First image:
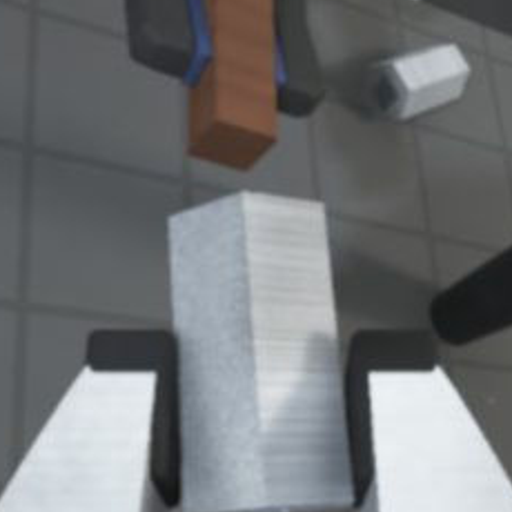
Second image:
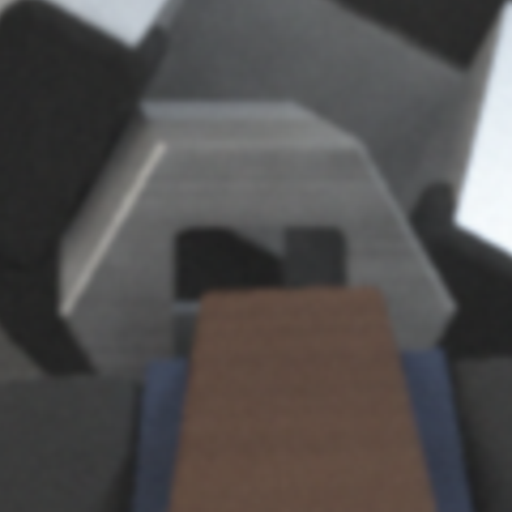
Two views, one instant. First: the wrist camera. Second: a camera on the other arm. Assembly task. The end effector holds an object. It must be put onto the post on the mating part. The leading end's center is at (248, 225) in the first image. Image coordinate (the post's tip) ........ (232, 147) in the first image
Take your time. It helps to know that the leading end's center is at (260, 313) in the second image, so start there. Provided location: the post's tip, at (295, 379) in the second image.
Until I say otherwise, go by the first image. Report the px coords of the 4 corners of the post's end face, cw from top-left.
(216, 119), (279, 139), (246, 172), (185, 155)

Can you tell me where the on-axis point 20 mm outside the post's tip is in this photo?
(234, 280)

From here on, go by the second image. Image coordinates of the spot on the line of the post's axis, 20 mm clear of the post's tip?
(292, 297)

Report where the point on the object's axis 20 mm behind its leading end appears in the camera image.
(233, 267)

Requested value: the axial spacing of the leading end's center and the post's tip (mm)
12.0

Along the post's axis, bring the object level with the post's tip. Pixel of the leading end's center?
(259, 364)

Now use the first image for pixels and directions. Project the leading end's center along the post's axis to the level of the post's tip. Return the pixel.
(247, 147)

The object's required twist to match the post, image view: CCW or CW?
CW

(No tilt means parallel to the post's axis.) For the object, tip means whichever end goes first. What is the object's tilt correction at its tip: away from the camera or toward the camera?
The tip needs 6° away from the camera.

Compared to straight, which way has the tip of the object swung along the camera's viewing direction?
Toward the camera

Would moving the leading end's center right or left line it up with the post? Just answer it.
left

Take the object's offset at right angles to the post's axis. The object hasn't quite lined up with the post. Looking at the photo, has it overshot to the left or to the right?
It has overshot to the right.

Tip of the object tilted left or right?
Left

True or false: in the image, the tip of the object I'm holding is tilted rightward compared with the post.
False

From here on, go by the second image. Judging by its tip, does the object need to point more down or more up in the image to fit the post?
down

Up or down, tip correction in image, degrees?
Down 4°
